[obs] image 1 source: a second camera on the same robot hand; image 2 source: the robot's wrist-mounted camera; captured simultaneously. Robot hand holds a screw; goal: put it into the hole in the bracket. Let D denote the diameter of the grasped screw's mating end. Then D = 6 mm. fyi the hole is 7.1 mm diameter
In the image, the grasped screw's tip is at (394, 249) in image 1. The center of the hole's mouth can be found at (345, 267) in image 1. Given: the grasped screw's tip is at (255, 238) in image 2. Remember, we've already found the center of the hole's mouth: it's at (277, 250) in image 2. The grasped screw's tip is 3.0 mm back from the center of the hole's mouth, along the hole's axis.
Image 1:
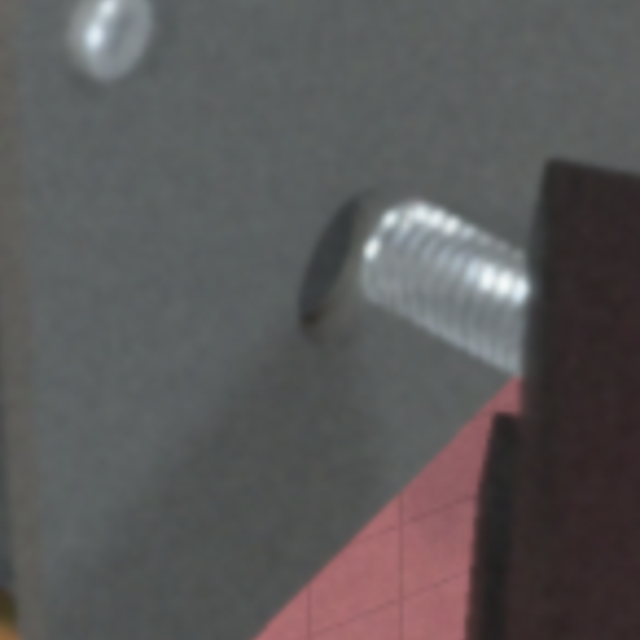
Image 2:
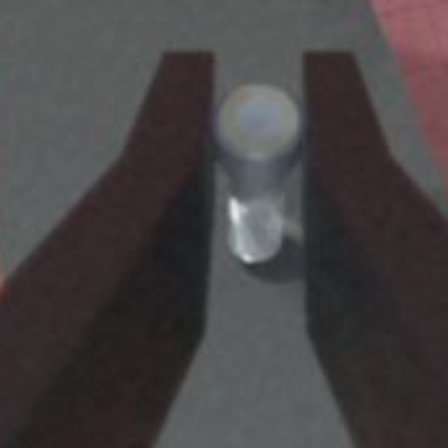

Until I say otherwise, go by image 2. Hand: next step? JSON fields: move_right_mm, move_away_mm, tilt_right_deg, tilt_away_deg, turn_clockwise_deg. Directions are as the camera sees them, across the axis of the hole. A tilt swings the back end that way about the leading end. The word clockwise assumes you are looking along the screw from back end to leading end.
{"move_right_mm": 2.5, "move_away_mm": 0.6, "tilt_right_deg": -1, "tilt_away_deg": 7, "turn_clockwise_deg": 0}
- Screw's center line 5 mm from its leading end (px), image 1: (468, 287)
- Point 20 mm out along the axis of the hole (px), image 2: (278, 133)
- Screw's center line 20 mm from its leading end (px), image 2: (257, 138)
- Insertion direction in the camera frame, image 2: [-0.01, 0.76, 0.65]
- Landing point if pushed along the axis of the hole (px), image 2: (255, 255)
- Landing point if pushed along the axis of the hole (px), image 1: (346, 229)
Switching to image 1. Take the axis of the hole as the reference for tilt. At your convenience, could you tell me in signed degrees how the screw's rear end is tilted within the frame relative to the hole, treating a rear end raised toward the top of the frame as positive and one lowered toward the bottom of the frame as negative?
-4°
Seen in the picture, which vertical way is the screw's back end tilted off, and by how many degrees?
Down, 4°
